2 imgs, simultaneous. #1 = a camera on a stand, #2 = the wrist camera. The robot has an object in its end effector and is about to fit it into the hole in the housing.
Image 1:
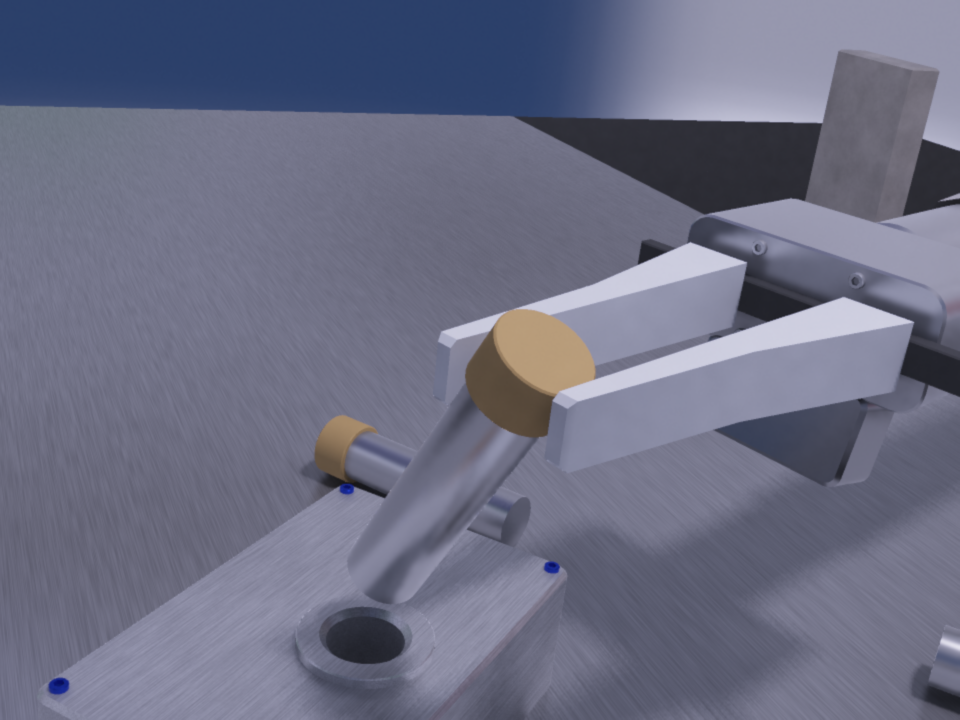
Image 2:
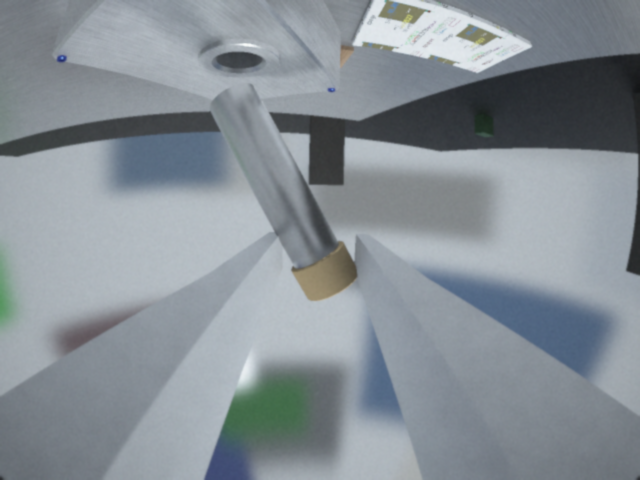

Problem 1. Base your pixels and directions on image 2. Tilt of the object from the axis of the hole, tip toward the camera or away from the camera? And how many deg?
Away, 11°

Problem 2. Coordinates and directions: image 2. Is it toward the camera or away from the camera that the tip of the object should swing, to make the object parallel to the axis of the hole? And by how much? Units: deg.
Toward, 11°

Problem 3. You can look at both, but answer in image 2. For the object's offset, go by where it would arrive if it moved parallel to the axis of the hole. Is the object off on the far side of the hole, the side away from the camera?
No

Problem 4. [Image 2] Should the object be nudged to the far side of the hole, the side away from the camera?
Yes

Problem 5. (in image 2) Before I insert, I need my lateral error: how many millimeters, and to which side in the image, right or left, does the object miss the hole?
2 mm, left

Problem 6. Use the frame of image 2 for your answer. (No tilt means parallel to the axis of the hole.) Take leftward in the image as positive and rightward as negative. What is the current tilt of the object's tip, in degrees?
27°
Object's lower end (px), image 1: (384, 568)
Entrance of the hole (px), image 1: (366, 634)
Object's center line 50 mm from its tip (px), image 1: (459, 468)
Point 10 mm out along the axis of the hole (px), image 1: (368, 605)
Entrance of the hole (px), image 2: (238, 63)
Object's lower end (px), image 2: (232, 98)
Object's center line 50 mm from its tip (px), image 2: (282, 192)
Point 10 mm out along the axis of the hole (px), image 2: (237, 81)
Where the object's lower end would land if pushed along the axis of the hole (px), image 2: (235, 59)
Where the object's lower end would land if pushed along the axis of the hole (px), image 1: (379, 627)
